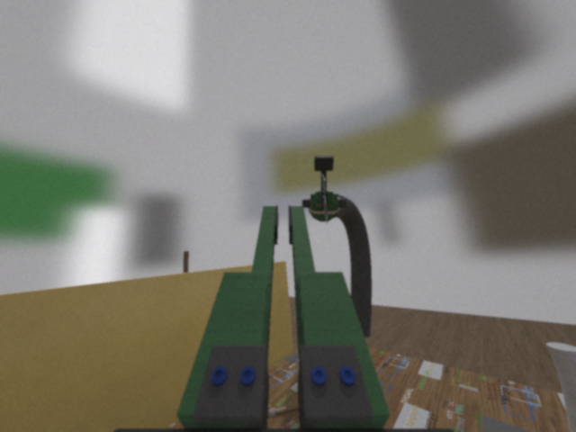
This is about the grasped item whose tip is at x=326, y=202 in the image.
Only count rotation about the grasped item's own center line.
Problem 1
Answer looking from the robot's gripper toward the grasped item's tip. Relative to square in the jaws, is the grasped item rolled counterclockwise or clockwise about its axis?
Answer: clockwise
